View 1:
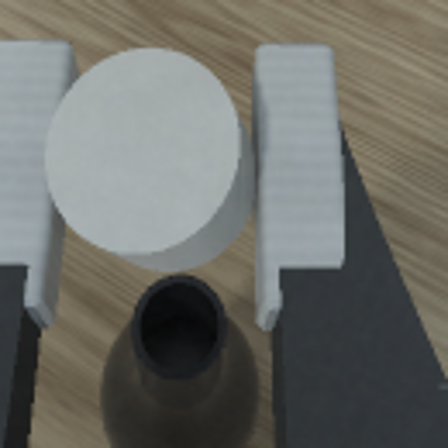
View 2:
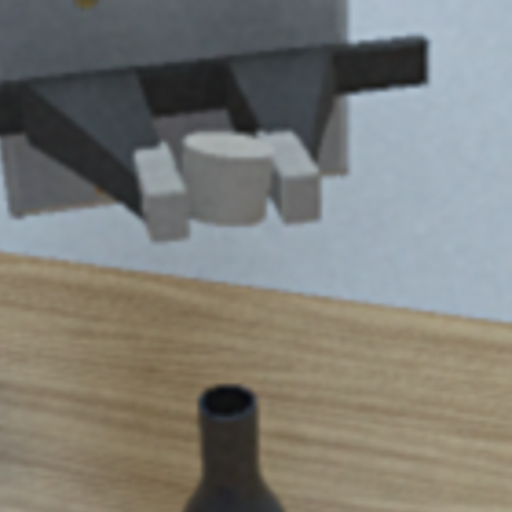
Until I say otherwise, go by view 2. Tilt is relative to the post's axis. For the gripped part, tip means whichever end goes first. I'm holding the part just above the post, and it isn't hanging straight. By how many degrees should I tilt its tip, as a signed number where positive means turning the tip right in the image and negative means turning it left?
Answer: 8.4°
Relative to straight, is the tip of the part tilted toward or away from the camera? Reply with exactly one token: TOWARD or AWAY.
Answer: TOWARD
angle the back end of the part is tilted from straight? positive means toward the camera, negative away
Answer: -12.6°
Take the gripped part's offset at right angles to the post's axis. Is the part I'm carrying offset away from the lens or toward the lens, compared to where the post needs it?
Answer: It's offset toward the lens.
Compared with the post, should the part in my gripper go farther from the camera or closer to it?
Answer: It should go farther from the camera.
